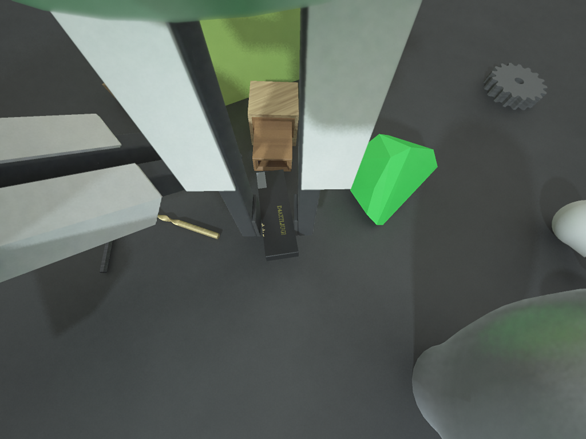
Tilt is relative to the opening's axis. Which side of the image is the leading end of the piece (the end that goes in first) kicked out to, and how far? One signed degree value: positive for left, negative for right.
7°

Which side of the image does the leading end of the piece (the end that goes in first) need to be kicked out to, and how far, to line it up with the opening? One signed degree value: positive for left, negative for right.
-7°

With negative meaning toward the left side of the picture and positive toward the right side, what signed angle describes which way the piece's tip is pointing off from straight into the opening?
-7°

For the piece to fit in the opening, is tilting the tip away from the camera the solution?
No

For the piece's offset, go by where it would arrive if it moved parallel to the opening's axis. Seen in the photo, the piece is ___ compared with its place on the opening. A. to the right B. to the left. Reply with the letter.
B

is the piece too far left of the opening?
yes

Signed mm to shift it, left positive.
-1.3 mm
